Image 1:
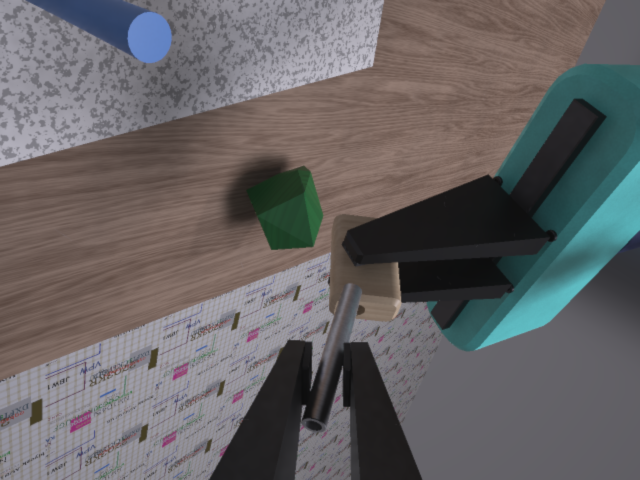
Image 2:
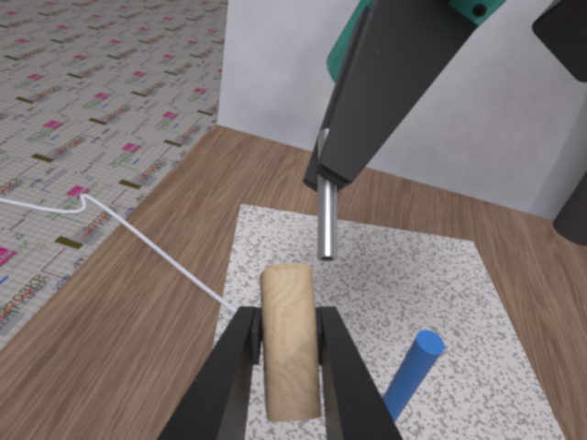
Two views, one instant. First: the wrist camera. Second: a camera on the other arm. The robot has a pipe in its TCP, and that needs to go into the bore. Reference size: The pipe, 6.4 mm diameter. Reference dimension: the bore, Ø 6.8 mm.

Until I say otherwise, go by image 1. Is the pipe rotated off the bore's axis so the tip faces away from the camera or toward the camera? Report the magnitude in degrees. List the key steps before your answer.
If it were straight, the pipe would be seen about 54° from end-on
It's seen about 46° from end-on
Its rear end leans 54 - 46 = 8° toward the camera, so its tip points away from the camera
Final answer: 8 deg away
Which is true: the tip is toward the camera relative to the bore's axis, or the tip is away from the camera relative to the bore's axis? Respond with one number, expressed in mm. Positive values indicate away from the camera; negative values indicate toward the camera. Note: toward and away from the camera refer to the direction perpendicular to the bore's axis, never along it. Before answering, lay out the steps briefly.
Image 1: tip at (352, 290), bore at (355, 310)
Image 2: tip at (327, 258), bore at (283, 267)
Let g be the gap along the axis, d the offset away from image 1's camera, and s the offset to the right in image 1
s ≈ -1.0 mm
In image 1 it looks -6.1 mm out along the axis: 0.83 g + 0.56 d = -6.1
In image 2 it looks 13.8 mm across the axis (right is positive): -0.96 d + 0.26 s = 13.8
Solving: g = 2.5 mm, d = -14.6 mm
Final answer: -14.6
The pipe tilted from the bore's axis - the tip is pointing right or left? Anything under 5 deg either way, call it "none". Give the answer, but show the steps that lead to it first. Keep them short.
Tip at (352, 290)
30 mm back along its center line: (330, 367)
If it were straight, that would be at (352, 378)
The difference has a component of 22.0 px left
At about 3.63 px/mm, that's 22.0 / 3.63 = 6.1 mm
Its rear end leans asin(6.1 / 30) = 12° that way, so its tip points right
Final answer: right
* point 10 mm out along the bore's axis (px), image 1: (355, 335)
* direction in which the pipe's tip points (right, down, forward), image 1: [0.25, -0.60, 0.76]
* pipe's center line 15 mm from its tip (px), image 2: (327, 215)
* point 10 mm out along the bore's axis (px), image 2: (281, 234)
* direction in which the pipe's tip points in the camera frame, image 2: [-0.03, 0.90, -0.43]
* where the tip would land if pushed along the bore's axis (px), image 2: (327, 266)
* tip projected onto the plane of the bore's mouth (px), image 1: (352, 284)
